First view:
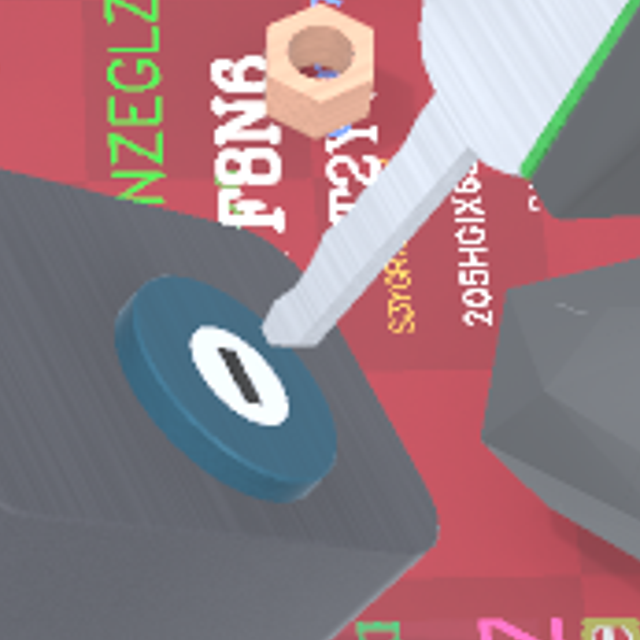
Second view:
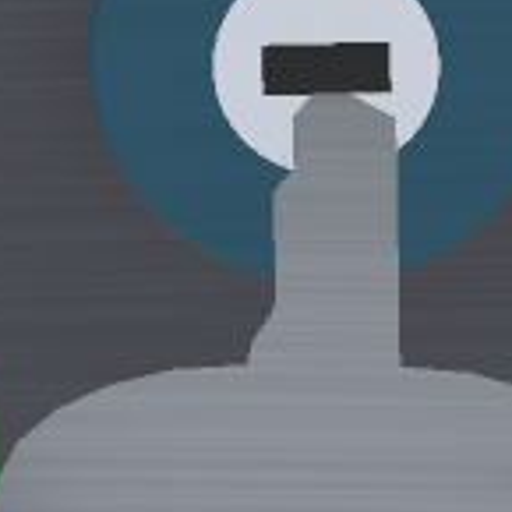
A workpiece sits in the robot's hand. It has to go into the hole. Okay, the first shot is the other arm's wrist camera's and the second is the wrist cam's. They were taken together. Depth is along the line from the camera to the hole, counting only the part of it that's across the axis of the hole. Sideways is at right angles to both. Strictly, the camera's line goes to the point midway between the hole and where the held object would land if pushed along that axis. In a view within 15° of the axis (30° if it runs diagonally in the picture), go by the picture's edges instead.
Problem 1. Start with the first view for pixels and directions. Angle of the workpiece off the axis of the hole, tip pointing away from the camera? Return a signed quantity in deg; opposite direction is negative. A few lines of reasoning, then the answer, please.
If it were straight, the workpiece would be seen about 64° from end-on
It's seen about 62° from end-on
Its rear end leans 64 - 62 = 2° closer to the camera, so its tip points farther from the camera
Final answer: 2
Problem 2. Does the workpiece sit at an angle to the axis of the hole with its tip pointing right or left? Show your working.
Tip at (274, 338)
30 mm back along its center line: (461, 120)
If it were straight, that would be at (473, 127)
The difference has a component of 13.3 px left
At about 10.61 px/mm, that's 13.3 / 10.61 = 1.3 mm
Its rear end leans asin(1.3 / 30) = 2° that way, so its tip points right
Final answer: right
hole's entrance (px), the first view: (239, 376)
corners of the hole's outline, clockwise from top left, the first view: (215, 346), (234, 350), (264, 405), (245, 402)
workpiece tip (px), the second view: (331, 116)
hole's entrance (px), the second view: (326, 68)
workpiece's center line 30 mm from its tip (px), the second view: (320, 399)
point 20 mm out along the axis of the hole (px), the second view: (325, 211)
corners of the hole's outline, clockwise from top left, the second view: (260, 44), (390, 41), (391, 92), (262, 95)
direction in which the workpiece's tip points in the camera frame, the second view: [0.02, -0.60, 0.80]
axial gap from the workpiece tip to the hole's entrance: 6.1 mm
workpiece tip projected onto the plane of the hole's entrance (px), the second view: (331, 76)
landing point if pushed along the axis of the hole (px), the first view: (237, 377)
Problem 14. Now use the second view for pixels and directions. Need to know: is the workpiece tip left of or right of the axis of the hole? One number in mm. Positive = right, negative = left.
0.3
